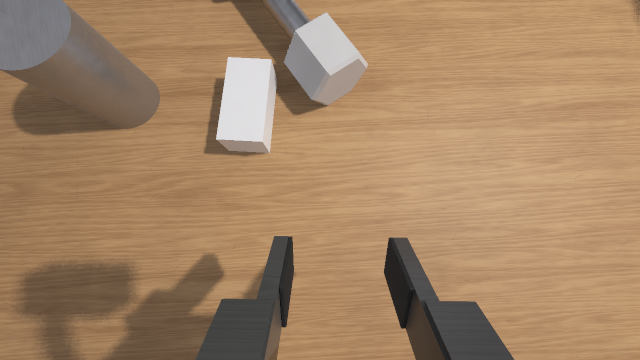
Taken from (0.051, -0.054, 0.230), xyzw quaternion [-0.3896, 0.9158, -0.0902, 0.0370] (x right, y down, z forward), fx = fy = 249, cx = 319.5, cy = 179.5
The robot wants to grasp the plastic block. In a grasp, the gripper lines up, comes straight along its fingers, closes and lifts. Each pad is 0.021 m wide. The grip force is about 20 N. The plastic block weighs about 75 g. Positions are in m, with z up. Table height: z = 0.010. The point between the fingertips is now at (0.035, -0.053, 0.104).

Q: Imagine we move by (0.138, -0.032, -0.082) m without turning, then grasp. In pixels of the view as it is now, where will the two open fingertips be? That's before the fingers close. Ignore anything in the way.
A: (225, 105) and (275, 105)

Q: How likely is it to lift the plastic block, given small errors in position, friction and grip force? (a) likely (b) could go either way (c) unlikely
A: a
